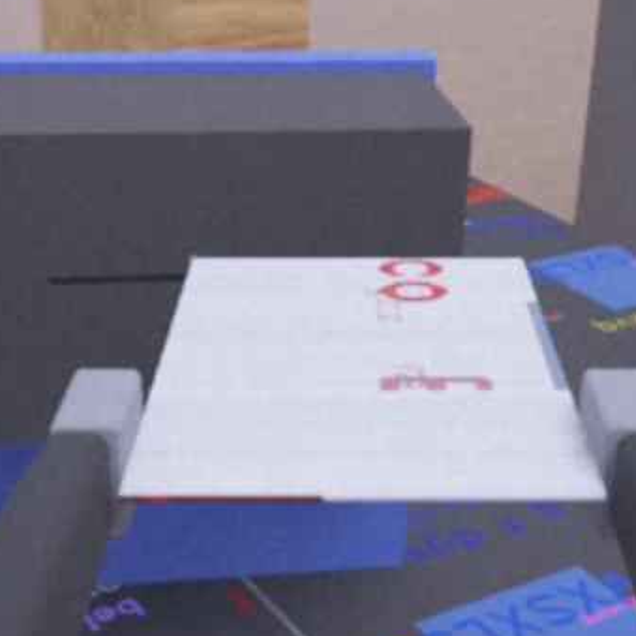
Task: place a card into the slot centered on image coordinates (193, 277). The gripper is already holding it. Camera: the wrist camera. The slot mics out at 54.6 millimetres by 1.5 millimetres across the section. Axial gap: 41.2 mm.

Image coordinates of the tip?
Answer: (357, 261)
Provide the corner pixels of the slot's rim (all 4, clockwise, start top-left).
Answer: (53, 277), (329, 269), (329, 276), (53, 285)
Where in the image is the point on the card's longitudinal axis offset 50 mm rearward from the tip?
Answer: (360, 376)
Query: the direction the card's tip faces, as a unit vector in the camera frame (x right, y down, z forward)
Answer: [0.00, -0.39, 0.92]
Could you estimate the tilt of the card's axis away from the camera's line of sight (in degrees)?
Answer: 18°
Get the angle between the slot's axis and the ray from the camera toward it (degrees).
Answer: 23°
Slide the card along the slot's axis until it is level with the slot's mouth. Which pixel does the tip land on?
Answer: (317, 179)
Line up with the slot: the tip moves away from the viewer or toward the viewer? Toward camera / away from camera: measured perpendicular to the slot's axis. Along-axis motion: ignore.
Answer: away
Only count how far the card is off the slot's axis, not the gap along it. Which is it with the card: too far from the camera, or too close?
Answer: Too close to the camera, 10.6 mm.
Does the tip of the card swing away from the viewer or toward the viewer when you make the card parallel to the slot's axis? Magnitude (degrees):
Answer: toward, 7°
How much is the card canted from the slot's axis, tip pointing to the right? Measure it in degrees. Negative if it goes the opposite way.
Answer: +8
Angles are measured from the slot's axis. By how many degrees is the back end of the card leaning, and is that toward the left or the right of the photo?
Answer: 8°, toward the left.
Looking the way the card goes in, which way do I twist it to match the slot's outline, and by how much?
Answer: Clockwise, 2°
